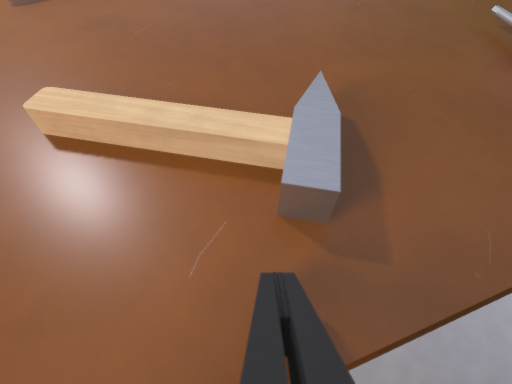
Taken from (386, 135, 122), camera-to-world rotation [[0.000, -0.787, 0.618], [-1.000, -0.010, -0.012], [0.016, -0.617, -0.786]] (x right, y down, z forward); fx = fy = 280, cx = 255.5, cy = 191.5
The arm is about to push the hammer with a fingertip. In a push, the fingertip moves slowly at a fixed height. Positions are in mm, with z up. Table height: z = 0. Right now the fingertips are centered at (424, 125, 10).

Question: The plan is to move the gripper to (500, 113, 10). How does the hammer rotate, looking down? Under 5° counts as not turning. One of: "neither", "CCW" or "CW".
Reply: neither
